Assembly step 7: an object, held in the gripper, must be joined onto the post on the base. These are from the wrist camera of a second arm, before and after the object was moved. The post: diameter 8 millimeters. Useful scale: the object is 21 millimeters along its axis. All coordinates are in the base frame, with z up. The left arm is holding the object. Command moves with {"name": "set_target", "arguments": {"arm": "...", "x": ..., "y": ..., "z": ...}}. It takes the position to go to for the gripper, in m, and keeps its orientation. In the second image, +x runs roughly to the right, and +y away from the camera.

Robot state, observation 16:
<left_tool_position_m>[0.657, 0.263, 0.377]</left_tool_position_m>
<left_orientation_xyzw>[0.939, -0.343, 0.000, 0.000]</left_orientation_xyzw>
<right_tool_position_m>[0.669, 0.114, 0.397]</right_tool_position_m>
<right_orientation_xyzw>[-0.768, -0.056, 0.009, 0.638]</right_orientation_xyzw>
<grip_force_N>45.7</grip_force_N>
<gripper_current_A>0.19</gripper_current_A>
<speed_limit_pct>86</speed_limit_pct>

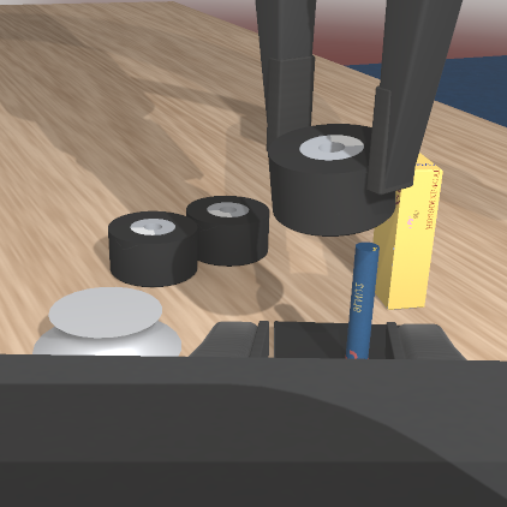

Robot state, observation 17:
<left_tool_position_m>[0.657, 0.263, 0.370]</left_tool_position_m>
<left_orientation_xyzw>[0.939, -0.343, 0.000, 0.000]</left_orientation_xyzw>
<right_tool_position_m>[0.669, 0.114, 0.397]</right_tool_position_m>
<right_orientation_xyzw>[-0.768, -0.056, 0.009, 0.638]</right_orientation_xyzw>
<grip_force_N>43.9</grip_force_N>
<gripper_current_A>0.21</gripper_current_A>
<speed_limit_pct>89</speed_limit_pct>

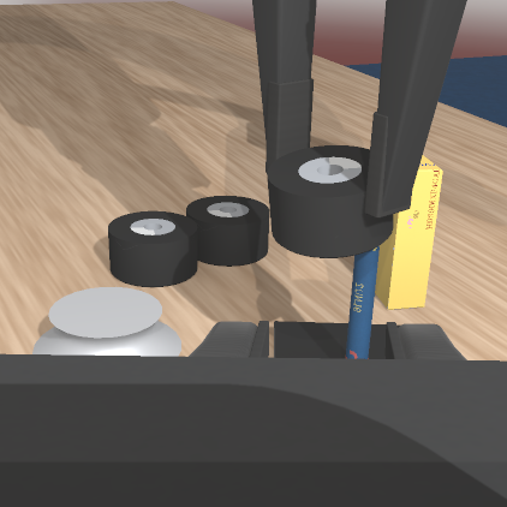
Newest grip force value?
43.9 N
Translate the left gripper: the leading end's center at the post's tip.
{"name": "set_target", "arguments": {"arm": "left", "x": 0.669, "y": 0.266, "z": 0.364}}
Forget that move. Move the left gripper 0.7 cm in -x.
{"name": "set_target", "arguments": {"arm": "left", "x": 0.650, "y": 0.263, "z": 0.370}}
